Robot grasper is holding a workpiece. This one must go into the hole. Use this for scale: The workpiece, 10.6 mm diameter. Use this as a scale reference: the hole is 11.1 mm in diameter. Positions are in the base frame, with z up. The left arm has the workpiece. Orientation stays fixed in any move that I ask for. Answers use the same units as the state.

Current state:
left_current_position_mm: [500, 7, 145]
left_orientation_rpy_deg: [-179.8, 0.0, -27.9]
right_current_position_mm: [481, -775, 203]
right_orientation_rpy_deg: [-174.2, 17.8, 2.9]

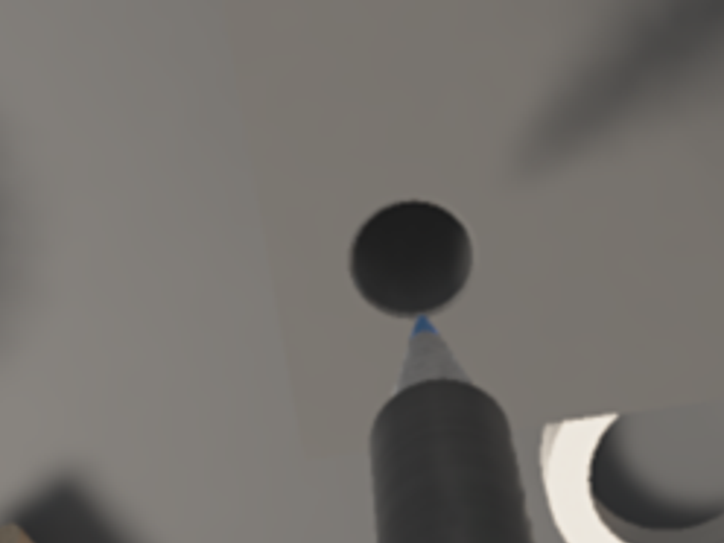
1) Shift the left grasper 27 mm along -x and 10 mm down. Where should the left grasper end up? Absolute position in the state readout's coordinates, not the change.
[473, 7, 135]
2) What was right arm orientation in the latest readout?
[-174.2, 17.8, 2.9]
